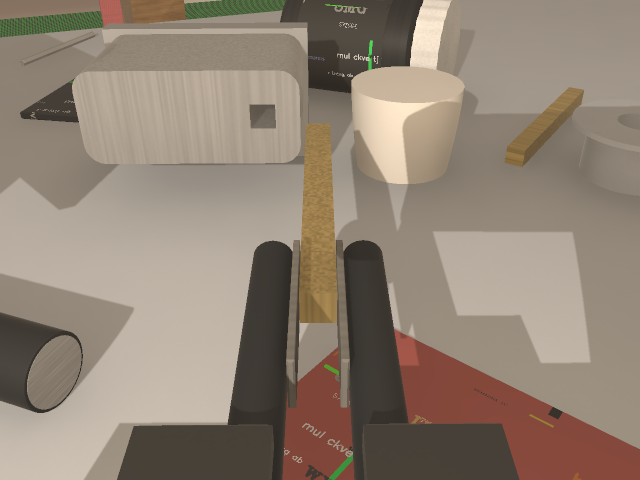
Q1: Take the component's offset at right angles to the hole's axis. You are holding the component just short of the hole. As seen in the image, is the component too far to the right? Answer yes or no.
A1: Yes
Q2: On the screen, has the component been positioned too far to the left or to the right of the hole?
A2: It has been positioned too far to the right.
